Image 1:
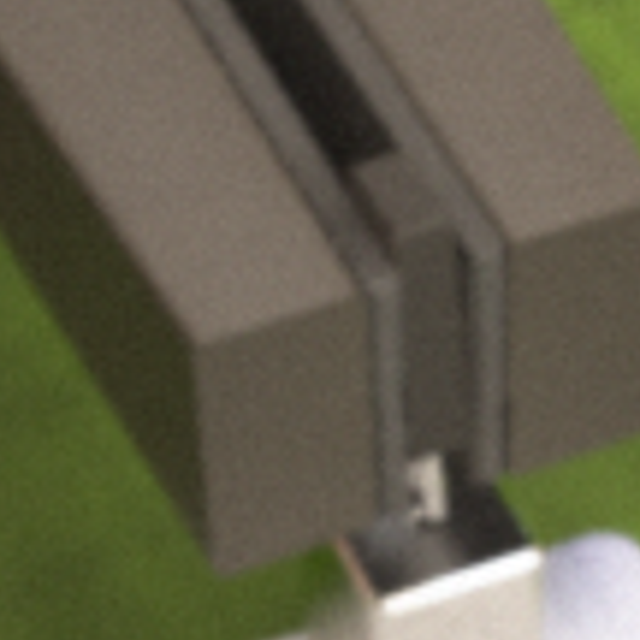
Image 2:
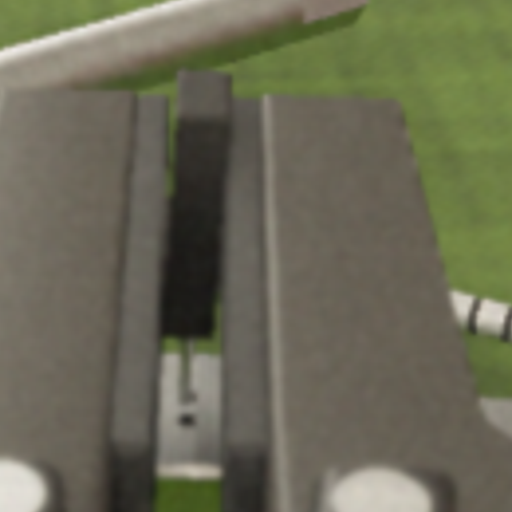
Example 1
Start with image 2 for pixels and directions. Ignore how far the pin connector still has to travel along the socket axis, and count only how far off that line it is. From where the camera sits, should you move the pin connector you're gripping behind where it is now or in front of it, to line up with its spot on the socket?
In front
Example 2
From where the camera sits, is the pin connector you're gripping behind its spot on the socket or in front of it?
Behind
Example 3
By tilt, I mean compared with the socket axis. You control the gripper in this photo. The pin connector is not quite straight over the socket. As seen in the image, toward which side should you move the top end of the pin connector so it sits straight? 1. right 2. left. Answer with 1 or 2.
2
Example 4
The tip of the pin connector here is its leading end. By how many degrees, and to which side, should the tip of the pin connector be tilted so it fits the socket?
2° to the right
